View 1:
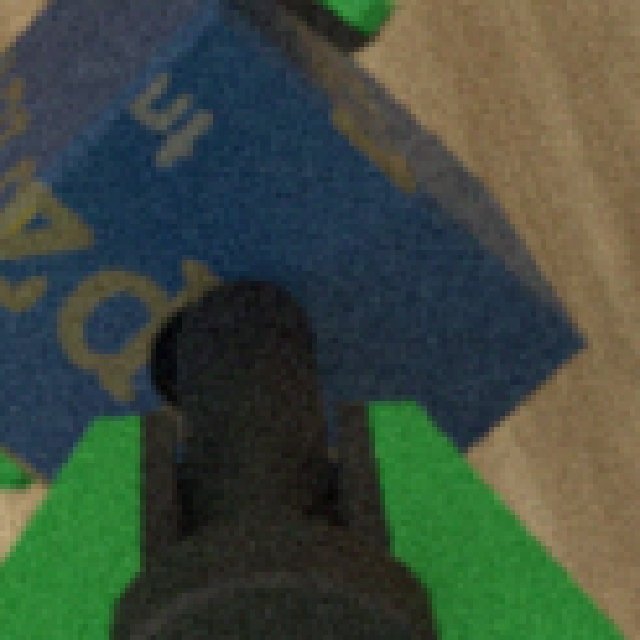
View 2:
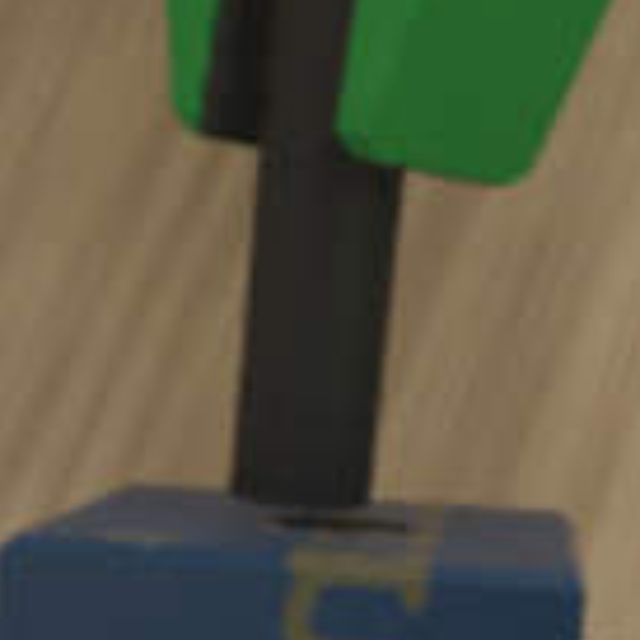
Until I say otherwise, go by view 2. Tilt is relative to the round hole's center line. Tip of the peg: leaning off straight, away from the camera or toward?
Away

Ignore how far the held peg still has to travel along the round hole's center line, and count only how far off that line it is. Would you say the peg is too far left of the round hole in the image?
Yes

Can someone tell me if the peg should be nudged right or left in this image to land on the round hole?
It should be nudged right.

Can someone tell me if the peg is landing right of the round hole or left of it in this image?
It's landing left of it.

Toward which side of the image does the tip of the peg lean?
Left
